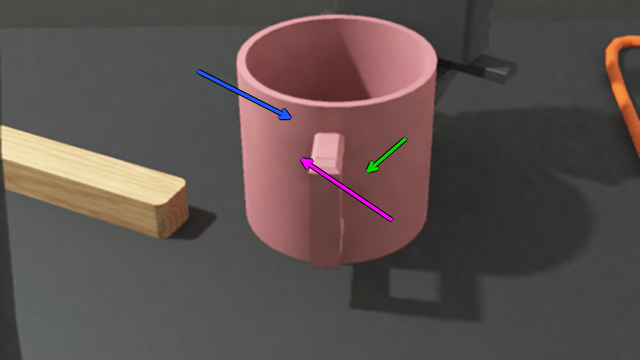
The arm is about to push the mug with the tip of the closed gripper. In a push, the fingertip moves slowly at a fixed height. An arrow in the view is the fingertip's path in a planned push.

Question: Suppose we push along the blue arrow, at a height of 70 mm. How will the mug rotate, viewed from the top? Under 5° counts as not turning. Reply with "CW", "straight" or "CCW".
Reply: CCW

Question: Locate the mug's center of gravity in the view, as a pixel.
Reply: (335, 155)
